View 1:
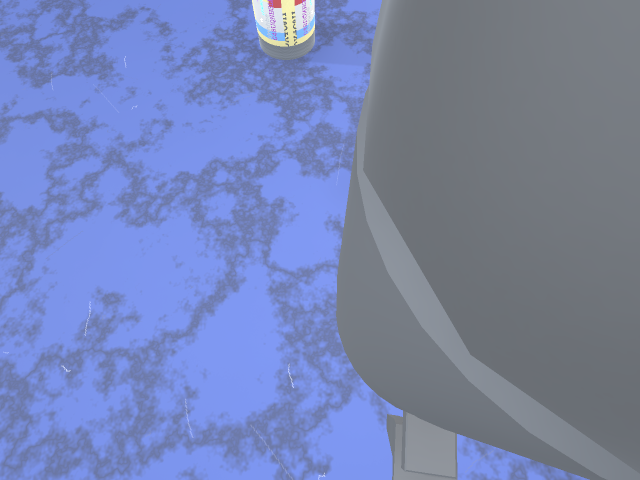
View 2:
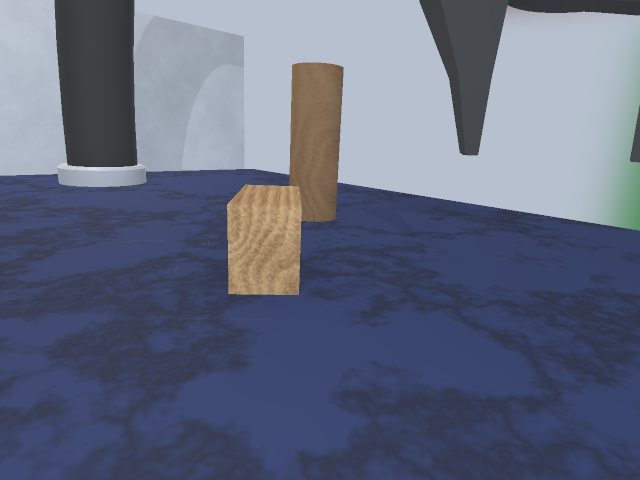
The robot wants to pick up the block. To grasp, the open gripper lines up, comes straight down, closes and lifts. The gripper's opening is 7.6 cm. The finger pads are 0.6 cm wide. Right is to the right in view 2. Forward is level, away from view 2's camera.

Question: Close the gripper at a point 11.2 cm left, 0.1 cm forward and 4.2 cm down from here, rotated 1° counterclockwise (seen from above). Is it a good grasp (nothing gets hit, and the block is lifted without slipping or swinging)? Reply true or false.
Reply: true
